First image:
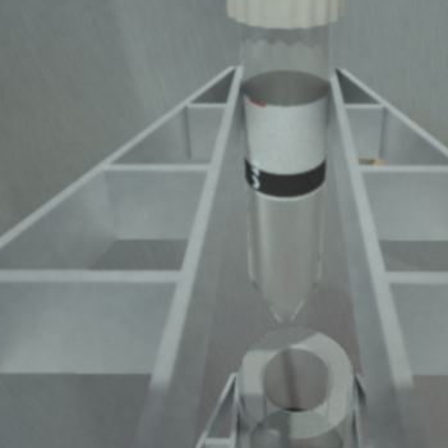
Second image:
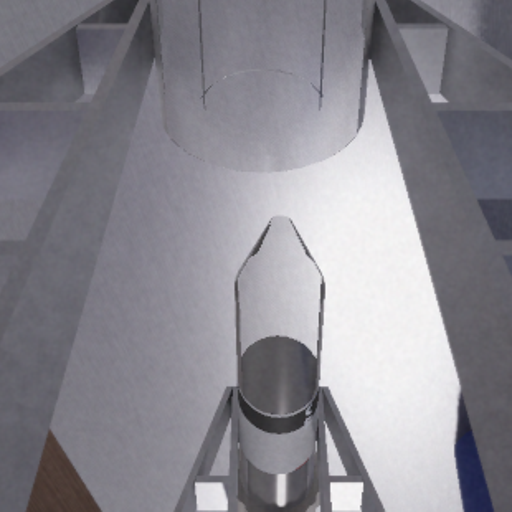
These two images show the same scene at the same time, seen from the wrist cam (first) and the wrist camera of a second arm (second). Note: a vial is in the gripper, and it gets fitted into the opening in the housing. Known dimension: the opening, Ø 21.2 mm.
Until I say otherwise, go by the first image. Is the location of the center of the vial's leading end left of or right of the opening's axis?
left
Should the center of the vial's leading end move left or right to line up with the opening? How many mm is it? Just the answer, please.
right, 3.6 mm
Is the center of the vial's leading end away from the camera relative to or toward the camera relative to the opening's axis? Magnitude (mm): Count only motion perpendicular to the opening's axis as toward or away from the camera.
toward, 1.5 mm
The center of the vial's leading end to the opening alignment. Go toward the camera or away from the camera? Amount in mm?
away, 1.5 mm
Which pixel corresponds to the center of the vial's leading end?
(284, 316)
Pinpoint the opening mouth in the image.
(296, 376)
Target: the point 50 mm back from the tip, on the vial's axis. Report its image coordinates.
(285, 166)
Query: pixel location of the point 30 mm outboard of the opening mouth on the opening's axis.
(297, 306)
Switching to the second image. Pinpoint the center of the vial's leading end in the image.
(280, 224)
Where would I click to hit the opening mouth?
(262, 105)
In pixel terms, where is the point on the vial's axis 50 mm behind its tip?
(278, 380)
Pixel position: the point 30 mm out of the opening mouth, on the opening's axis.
(262, 226)
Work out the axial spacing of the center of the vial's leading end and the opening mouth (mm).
27.8 mm
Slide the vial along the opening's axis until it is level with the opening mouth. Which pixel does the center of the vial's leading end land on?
(282, 110)
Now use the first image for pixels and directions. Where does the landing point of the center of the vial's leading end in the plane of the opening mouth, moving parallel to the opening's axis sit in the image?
(284, 380)
